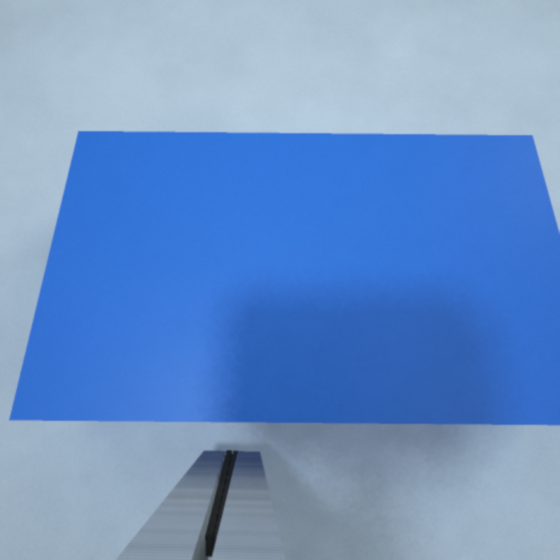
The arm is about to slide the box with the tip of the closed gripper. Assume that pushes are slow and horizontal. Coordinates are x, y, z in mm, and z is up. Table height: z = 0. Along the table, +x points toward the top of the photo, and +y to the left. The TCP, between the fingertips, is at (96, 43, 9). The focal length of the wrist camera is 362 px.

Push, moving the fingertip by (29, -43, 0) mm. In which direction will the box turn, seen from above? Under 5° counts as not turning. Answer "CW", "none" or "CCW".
CCW
